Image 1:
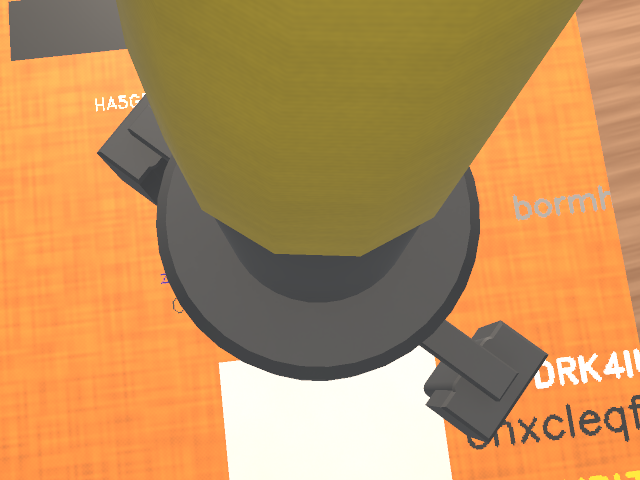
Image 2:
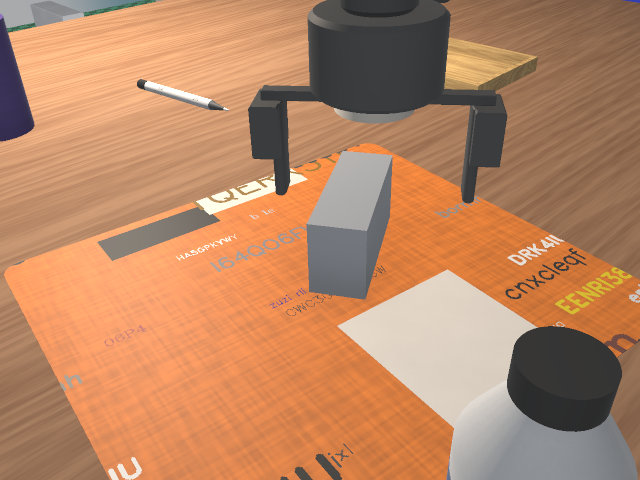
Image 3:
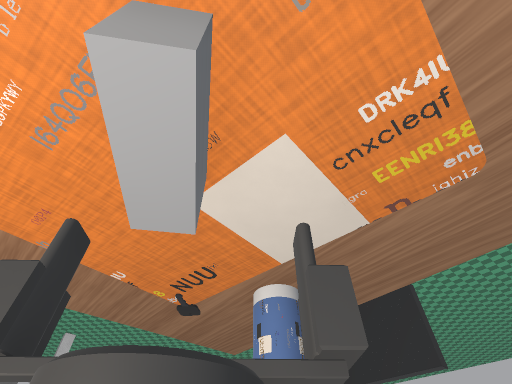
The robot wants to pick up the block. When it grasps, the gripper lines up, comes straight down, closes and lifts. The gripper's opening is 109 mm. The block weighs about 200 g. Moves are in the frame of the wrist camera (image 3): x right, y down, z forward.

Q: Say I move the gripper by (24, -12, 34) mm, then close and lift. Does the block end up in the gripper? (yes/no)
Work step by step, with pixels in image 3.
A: Open fingertips: (154, 205) and (324, 208)
Their height above the table: 37 mm
Way in: a finger hits the block at (137, 214).
Answer: no

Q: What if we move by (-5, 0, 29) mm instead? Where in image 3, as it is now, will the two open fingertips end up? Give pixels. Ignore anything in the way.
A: (104, 224) and (279, 227)

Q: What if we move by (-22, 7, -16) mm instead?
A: (17, 250) and (252, 254)

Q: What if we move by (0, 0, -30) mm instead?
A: (43, 240) and (303, 245)

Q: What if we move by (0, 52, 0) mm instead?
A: (85, 330) and (294, 332)

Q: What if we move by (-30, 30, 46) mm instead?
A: (81, 265) and (241, 268)

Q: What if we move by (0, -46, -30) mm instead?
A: (42, 129) and (303, 136)

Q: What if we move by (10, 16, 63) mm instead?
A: (149, 241) and (296, 244)
